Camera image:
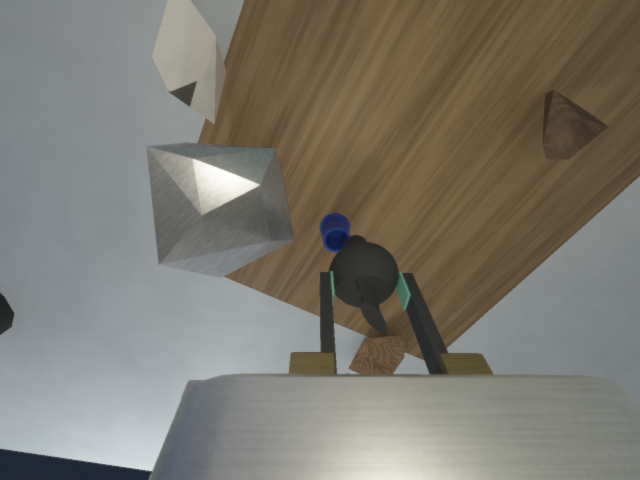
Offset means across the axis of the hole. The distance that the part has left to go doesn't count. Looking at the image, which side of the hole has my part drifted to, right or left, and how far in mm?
Right, 11.5 mm
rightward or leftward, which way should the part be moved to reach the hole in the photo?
leftward
